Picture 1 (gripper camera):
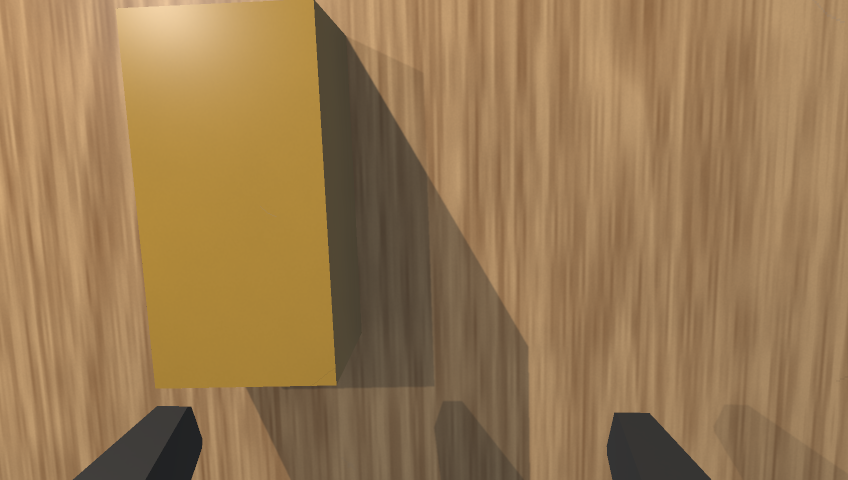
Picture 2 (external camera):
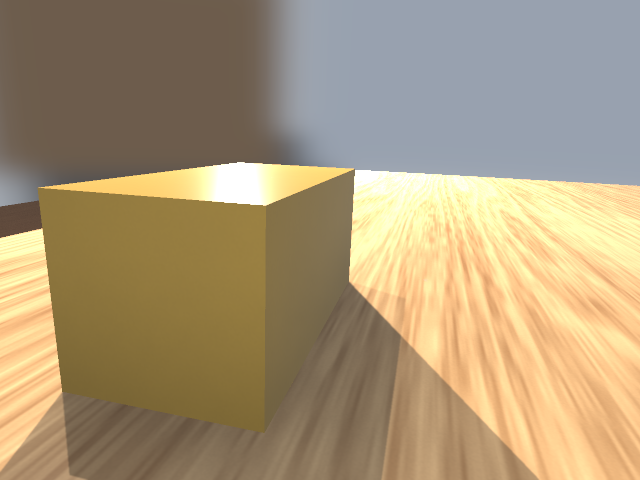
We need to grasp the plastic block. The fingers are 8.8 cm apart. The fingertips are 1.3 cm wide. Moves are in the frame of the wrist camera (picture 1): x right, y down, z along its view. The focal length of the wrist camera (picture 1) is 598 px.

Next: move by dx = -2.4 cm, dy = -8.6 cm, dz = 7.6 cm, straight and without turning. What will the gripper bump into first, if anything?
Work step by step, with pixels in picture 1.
Path of the gripper's tip: (400, 426) to (338, 101)
Height above the table: 10.5 cm to 1.8 cm
After 6.8 cm, a finger hits the plastic block at (197, 218).
Answer: The plastic block

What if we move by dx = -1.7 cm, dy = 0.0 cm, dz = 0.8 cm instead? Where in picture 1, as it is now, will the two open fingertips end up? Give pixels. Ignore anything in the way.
(137, 412) and (524, 418)

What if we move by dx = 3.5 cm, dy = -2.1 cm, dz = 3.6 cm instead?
(374, 306) and (699, 308)

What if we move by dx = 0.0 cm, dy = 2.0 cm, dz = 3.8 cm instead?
(249, 452) and (566, 457)
